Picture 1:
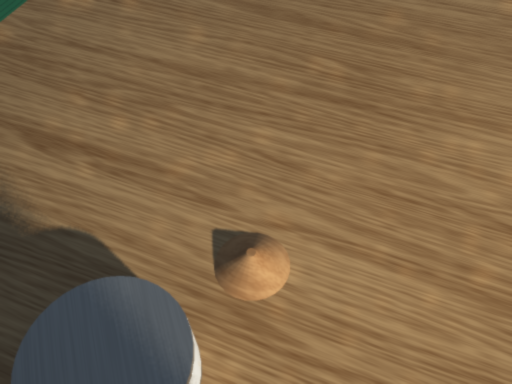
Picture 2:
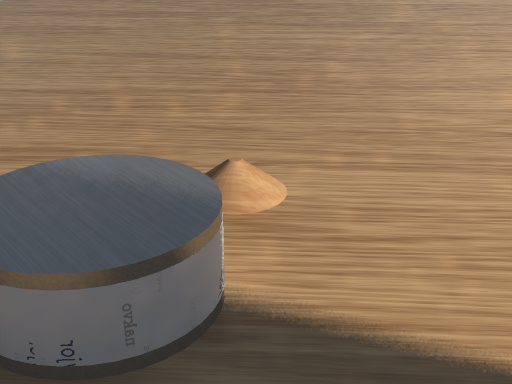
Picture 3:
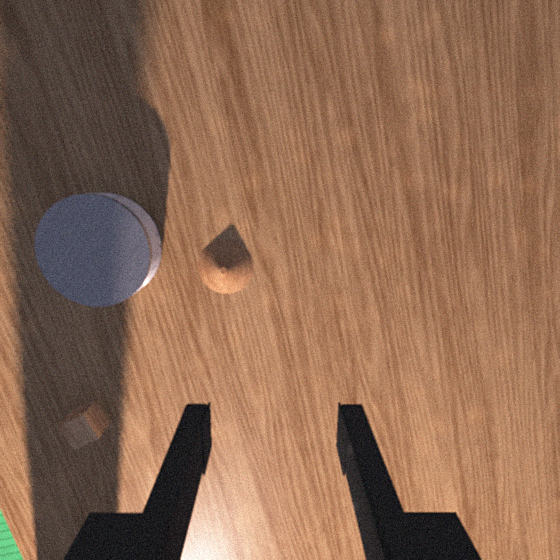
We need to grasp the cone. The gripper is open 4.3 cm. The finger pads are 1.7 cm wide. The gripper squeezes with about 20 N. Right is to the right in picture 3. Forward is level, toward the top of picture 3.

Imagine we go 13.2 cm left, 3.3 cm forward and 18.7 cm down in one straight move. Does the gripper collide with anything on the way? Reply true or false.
true
